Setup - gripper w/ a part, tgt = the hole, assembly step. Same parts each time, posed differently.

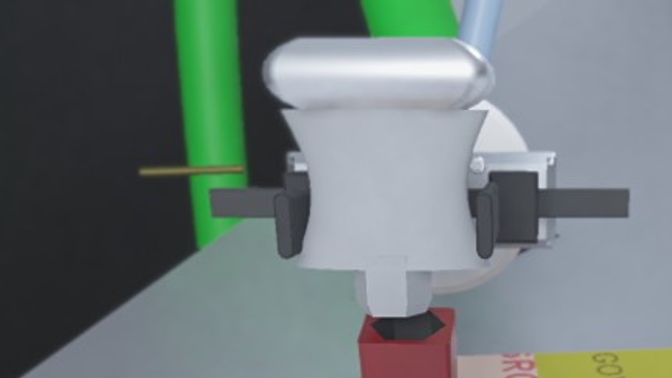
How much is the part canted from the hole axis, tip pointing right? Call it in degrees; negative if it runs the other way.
-2
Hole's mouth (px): (407,324)
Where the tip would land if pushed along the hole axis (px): (395,325)

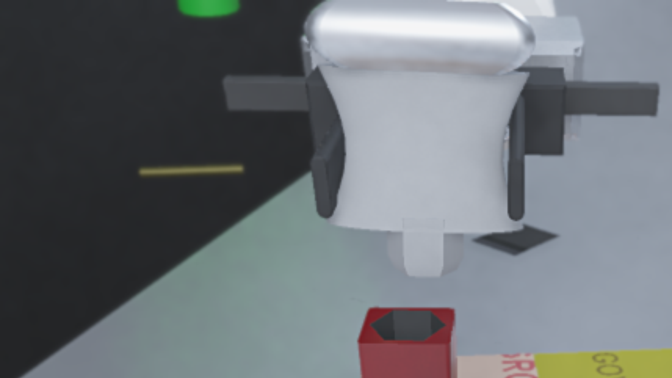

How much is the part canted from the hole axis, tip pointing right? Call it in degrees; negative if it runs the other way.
-3

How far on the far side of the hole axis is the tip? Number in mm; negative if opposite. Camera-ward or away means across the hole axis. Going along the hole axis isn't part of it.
8
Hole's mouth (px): (407,324)
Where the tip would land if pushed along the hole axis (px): (428,308)

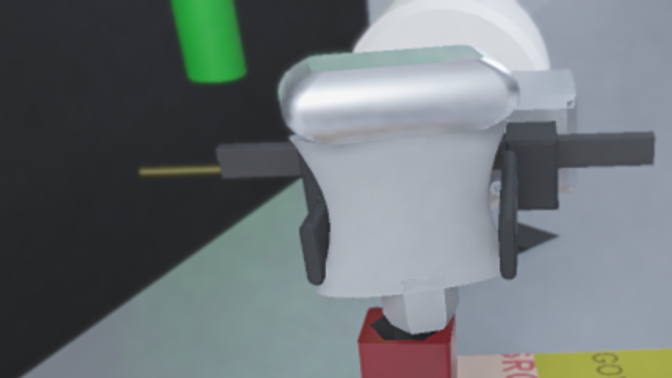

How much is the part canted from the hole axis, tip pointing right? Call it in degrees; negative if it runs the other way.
2

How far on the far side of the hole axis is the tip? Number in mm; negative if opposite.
-1
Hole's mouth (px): (407,324)
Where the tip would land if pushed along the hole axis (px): (423,325)

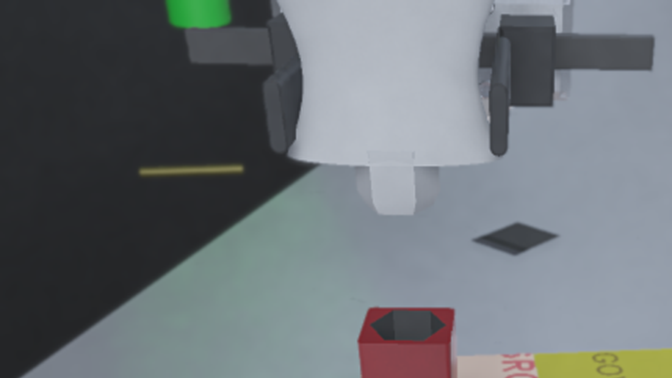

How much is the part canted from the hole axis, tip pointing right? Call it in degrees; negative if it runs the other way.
0

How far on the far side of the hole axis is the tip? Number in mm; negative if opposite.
0
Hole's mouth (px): (407,324)
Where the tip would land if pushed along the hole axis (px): (407,324)

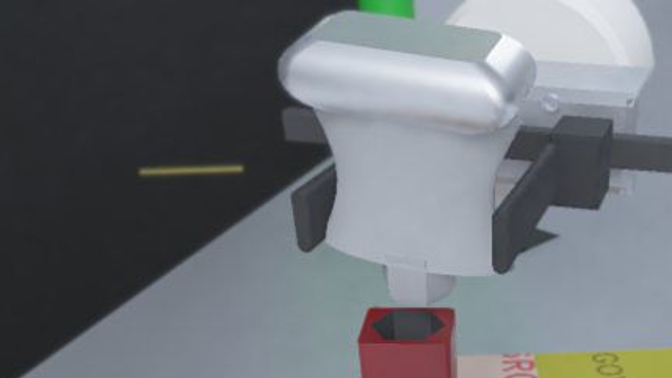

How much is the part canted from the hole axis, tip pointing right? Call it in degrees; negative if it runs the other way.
-1

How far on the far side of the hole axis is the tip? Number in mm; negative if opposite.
3
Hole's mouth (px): (407,324)
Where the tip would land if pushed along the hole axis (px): (421,318)
